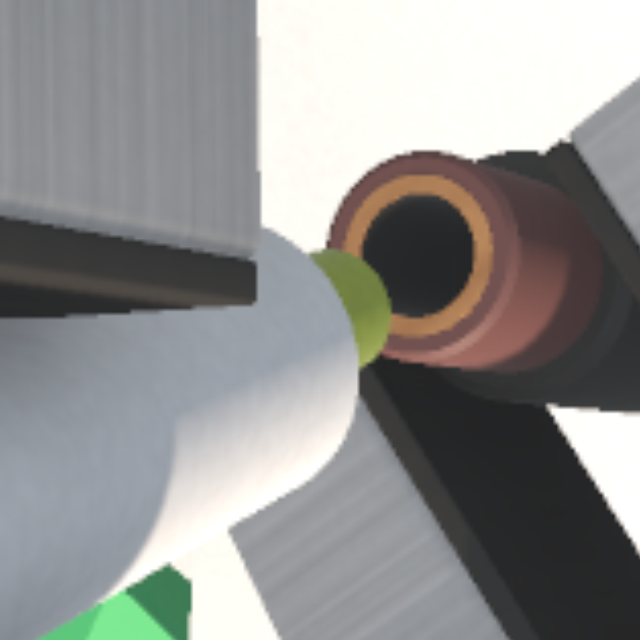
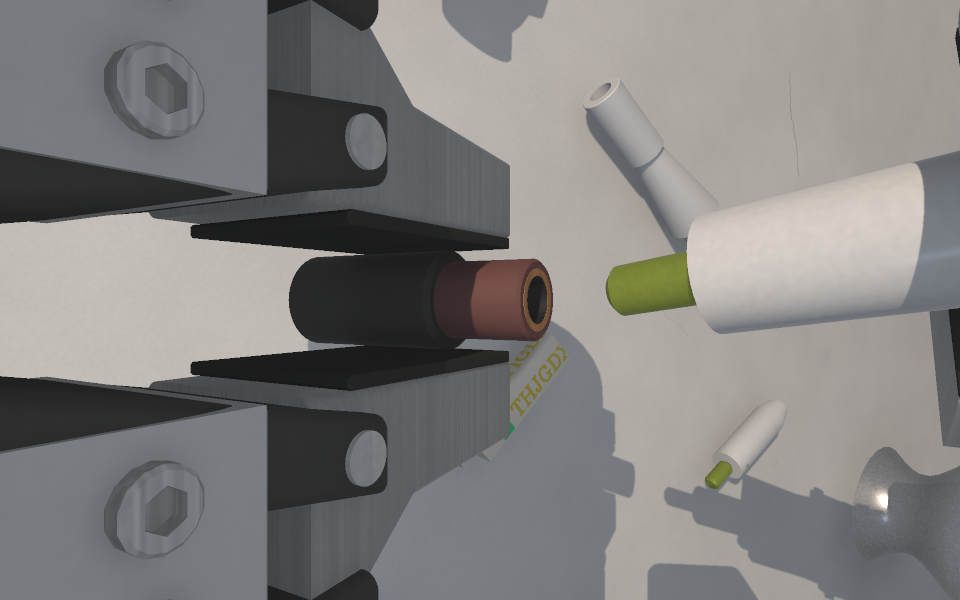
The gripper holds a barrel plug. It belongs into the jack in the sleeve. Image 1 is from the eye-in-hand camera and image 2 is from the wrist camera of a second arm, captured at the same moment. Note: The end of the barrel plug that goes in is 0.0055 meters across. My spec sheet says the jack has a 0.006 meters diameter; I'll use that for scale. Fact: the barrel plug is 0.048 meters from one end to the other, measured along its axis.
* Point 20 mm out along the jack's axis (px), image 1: [221, 213]
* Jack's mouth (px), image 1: [417, 255]
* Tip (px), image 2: [615, 291]
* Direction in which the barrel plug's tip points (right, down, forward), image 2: [-0.72, 0.15, 0.68]
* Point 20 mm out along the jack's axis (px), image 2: [708, 299]
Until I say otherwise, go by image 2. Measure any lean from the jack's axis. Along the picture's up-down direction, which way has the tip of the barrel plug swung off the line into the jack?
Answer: Downward
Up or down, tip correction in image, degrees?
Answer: Up 9°
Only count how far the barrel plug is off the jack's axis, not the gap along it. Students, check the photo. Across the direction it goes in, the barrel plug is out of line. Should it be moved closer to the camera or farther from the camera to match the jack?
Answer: Farther
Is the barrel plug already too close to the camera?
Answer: Yes
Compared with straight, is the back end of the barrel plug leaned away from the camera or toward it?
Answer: Toward the camera
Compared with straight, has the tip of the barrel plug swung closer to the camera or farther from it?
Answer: farther
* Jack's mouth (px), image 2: [537, 299]
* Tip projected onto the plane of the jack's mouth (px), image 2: [525, 292]
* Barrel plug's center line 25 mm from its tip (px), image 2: [883, 243]
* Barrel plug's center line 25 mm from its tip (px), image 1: [47, 444]
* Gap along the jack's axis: 10.9 mm
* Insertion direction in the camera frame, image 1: [0.49, -0.01, 0.87]
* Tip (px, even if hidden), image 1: [341, 307]
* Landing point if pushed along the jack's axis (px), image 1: [438, 322]
